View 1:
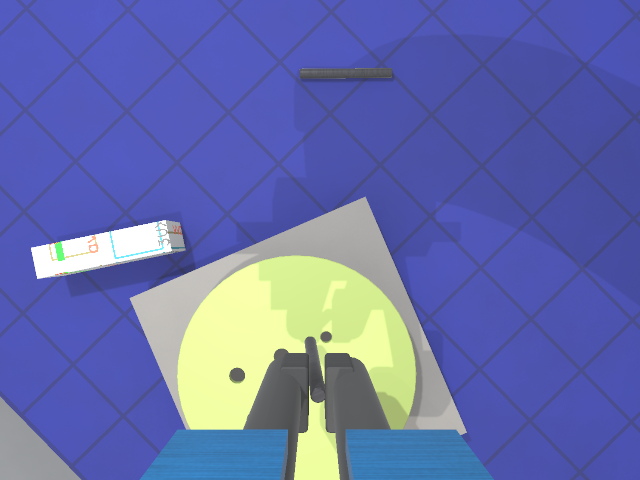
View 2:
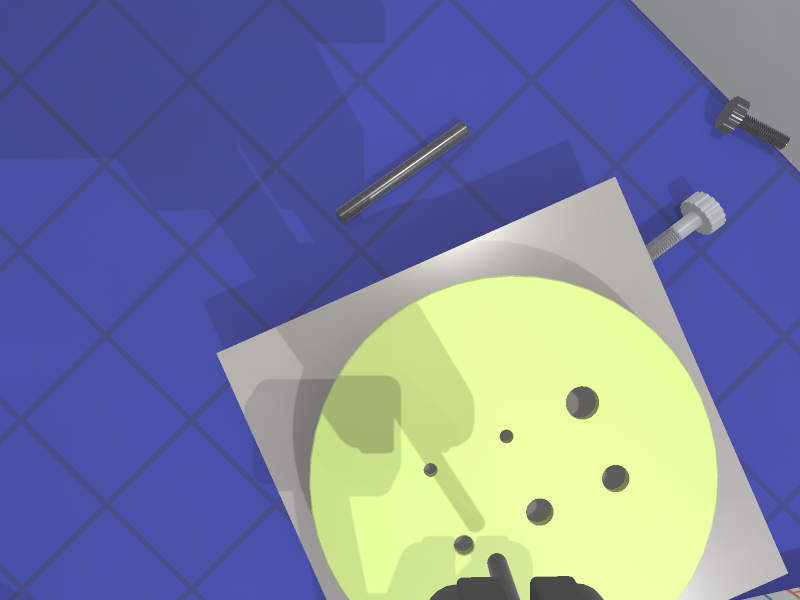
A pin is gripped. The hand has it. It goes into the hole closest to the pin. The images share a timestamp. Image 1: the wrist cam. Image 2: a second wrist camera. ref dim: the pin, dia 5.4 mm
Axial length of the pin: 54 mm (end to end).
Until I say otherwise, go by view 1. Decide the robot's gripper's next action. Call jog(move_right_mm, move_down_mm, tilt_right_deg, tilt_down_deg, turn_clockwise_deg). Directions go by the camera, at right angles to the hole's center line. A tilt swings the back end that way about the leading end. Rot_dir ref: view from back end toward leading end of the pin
jog(7.7, 0.4, -4, -6, 0)
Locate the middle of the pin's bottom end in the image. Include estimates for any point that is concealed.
(310, 341)
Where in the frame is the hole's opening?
(326, 337)
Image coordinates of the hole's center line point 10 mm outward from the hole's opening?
(326, 342)
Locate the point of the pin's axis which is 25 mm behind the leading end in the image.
(313, 362)
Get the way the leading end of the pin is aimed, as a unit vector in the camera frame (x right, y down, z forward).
[-0.07, -0.10, 0.99]
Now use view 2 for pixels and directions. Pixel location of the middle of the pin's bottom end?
(497, 562)
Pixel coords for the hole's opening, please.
(464, 545)
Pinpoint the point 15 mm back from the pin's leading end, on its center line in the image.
(503, 583)
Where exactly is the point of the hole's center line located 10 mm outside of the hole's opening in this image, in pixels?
(468, 560)
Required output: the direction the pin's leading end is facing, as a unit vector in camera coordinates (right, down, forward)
[0.06, 0.09, 0.99]
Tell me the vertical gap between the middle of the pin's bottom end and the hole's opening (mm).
11
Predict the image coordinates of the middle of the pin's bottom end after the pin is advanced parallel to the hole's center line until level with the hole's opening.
(490, 546)
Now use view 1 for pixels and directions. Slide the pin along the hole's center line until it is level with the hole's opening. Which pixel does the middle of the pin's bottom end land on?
(310, 336)
